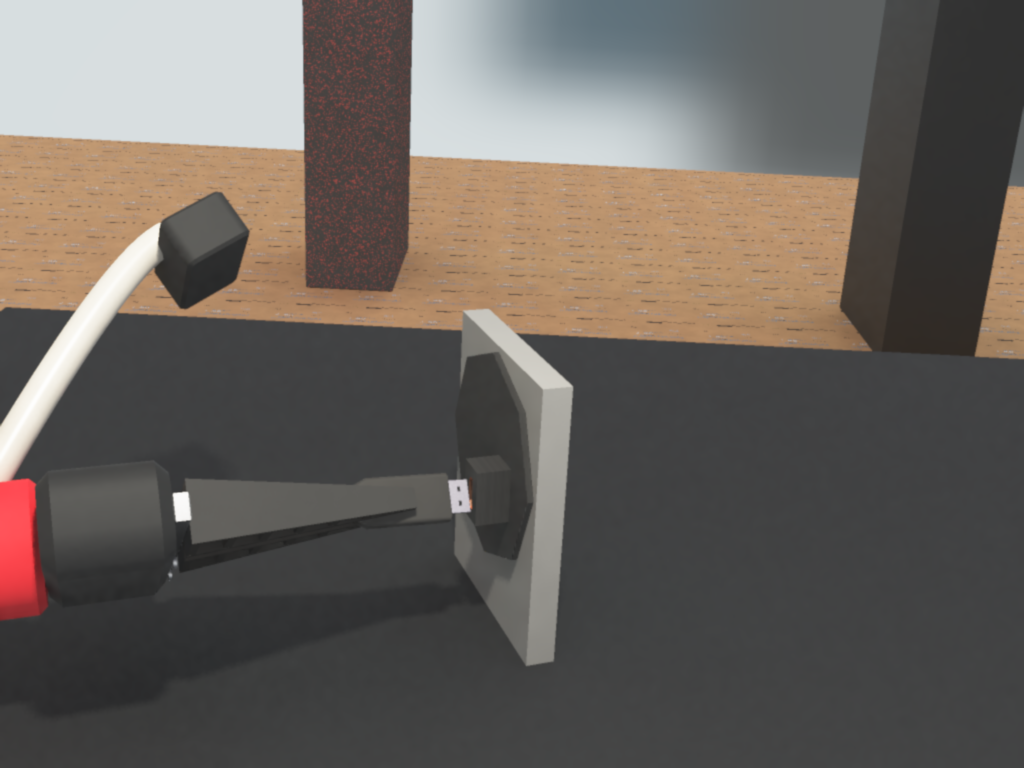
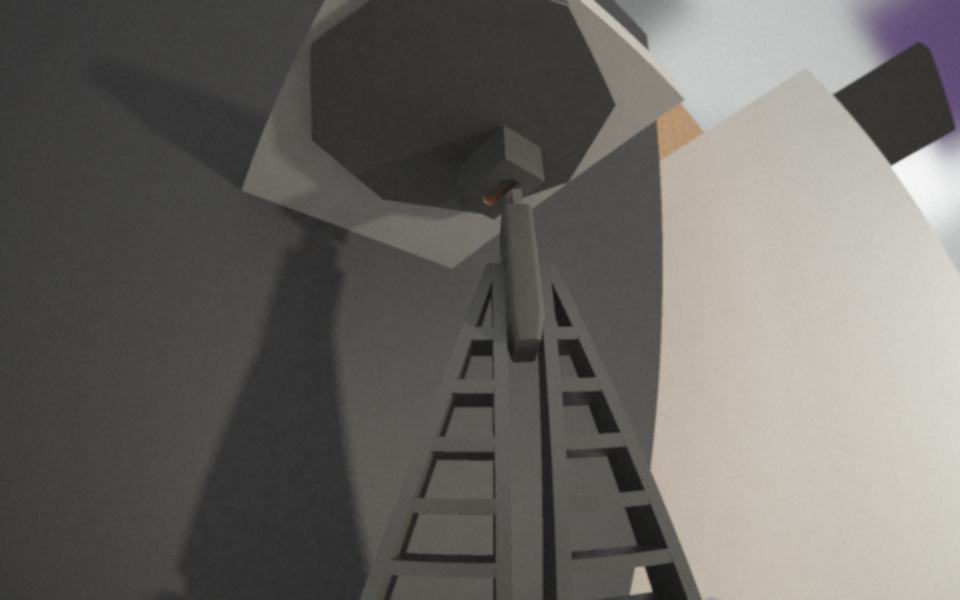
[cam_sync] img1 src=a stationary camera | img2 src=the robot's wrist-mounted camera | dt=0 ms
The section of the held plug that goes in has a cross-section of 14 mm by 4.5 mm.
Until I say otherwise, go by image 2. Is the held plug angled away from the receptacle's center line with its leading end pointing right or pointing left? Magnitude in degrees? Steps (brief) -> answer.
Leading end at [512, 203]
50 mm back along its center line: [525, 348]
If it were straight, that would be at [519, 351]
The difference has a component of 6.0 px right
At about 3.83 px/mm, that's 6.0 / 3.83 = 1.6 mm
Its tail end leans asin(1.6 / 50) = 2° that way, so its leading end points left
=> left, 2 deg
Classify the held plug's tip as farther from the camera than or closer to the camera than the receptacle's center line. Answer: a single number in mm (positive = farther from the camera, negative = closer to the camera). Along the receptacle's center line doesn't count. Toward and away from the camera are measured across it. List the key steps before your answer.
Image 2: leading end at [512, 203], receptacle at [499, 191]
Image 1: leading end at [467, 496], receptacle at [470, 492]
Let g be the gap along the axis, d the offset away from image 2's camera, and s the offset to the right in image 2
s ≈ 4.1 mm
In image 2 it looks 4.0 mm out along the axis: 0.75 g + 0.66 d - 0.01 s = 4.0
In image 1 it looks 1.6 mm across the axis (down is positive): 0.97 d - 0.24 s = 1.6
Solving: g = 3.0 mm, d = 2.7 mm
=> 2.7
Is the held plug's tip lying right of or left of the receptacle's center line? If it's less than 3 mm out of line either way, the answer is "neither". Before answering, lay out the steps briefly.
Leading end at [512, 203], receptacle at [499, 191]
Gap along the axis ≈ 3.0 mm
Pushed straight in, it lands at [512, 196]
Its miss has a component of 12.6 px right
Scale that way ≈ 3.12 px/mm
Offset = 12.6 / 3.12 = 4.0 mm
=> right
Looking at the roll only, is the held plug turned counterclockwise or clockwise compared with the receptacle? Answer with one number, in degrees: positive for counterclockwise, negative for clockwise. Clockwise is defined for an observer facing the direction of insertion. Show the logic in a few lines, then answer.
Across its leading end, its midline runs from [505, 203] to [519, 203]
Matched to the receptacle, that would run from [507, 200] to [517, 206]
So it's rolled about 37° counterclockwise
=> 37
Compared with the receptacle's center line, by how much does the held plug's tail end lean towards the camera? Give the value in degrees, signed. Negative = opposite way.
2
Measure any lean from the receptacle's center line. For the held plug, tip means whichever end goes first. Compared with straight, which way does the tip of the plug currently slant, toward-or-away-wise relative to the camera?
Away from the camera
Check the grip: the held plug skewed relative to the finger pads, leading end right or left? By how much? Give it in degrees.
left, 2 deg
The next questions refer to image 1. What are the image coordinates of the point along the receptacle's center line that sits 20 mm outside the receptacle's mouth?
[426, 497]
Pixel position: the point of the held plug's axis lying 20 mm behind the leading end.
[423, 499]
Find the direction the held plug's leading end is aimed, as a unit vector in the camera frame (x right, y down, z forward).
[0.93, -0.04, 0.35]
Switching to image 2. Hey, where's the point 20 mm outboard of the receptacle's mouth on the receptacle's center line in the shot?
[500, 242]
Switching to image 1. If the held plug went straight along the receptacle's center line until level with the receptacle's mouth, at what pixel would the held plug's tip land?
[474, 495]
